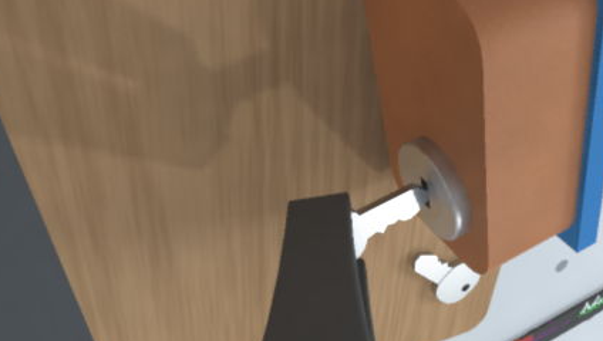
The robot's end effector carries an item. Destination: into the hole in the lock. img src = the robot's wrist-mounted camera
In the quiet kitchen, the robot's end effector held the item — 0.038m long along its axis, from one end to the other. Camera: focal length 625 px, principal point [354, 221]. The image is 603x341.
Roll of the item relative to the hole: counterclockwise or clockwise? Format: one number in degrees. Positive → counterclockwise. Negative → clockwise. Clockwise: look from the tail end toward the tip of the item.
0
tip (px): [426, 192]
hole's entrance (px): [425, 193]
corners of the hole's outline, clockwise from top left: [420, 175], [427, 182], [430, 209], [423, 203]
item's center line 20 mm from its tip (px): [358, 227]
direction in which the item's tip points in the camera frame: [0.87, -0.43, 0.23]
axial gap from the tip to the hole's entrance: 0.1 mm
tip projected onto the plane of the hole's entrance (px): [426, 192]
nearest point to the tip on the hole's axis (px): [425, 193]
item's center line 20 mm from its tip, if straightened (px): [358, 227]
